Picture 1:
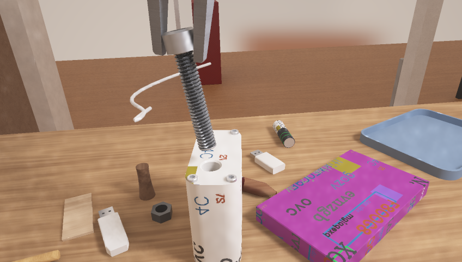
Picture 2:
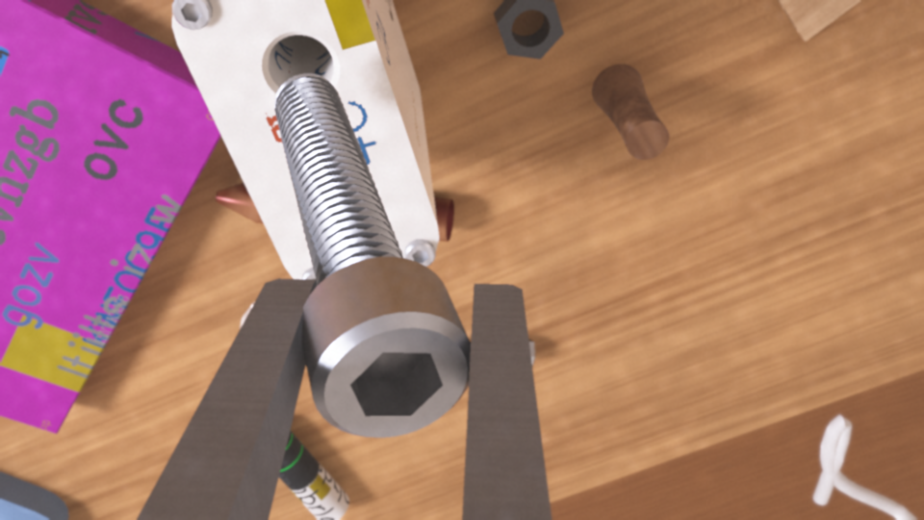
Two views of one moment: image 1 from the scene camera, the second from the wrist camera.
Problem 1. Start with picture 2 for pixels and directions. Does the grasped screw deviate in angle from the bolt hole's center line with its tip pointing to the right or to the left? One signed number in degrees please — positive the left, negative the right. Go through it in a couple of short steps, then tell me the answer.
Tip at [307, 103]
50 mm back along its center line: [358, 263]
If it were straight, that would be at [286, 268]
The difference has a component of 70.7 px to the right
At about 7.71 px/mm, that's 70.7 / 7.71 = 9.2 mm
Its back end leans asin(9.2 / 50) = 11° that way, so its tip points to the left
=> 11
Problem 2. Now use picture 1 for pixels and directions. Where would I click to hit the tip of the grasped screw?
[207, 146]
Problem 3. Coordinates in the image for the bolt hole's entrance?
[210, 165]
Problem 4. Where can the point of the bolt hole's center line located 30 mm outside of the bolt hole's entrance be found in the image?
[208, 124]
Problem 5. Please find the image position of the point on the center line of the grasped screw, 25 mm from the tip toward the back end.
[198, 110]
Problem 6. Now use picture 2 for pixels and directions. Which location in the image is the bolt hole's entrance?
[300, 68]
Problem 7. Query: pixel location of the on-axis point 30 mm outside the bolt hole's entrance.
[289, 142]
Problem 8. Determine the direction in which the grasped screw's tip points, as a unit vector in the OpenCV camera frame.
[-0.28, -0.57, 0.78]
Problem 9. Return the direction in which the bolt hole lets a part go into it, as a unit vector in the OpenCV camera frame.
[-0.09, -0.58, 0.81]
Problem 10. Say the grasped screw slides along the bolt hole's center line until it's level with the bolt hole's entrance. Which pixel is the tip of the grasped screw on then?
[310, 73]
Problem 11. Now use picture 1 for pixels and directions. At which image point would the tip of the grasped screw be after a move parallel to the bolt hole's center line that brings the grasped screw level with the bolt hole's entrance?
[208, 164]
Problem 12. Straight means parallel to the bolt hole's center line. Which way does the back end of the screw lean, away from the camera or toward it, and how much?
Away from the camera, 5 degrees.
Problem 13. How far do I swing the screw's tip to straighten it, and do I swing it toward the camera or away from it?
5°, away from the camera
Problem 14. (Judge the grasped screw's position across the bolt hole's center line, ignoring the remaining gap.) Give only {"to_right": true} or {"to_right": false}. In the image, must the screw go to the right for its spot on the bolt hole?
{"to_right": true}
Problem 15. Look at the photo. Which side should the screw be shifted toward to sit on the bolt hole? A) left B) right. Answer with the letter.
B
